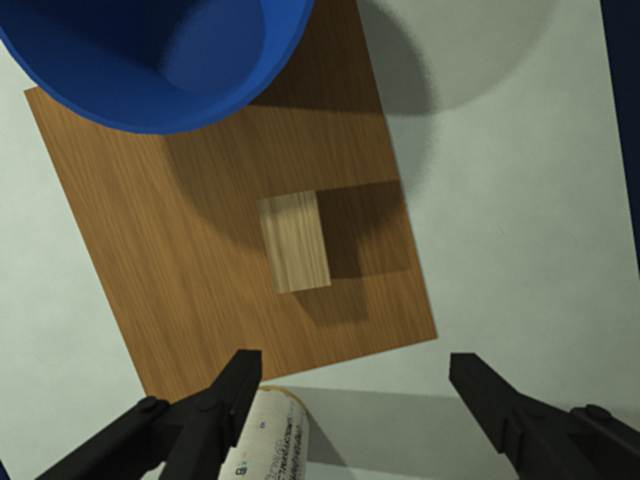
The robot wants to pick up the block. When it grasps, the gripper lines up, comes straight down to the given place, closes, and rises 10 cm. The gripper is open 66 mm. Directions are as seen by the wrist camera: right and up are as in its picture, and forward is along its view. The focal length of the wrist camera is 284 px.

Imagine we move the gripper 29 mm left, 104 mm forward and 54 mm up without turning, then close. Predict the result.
It's held firmly, and lifts cleanly.

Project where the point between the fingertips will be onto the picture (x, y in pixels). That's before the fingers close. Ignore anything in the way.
(296, 226)

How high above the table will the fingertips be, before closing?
7 mm

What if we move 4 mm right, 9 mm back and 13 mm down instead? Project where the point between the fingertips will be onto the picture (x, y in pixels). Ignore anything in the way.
(371, 415)

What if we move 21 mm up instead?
(354, 304)

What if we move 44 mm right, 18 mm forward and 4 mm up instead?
(455, 336)

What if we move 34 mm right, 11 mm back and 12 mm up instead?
(466, 343)
